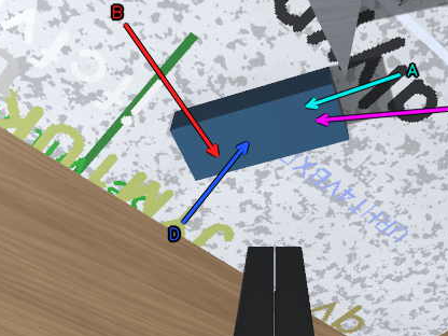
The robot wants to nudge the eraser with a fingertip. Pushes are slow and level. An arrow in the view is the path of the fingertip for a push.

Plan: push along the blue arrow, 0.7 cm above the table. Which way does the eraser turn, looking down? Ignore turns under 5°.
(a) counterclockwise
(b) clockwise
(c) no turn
b
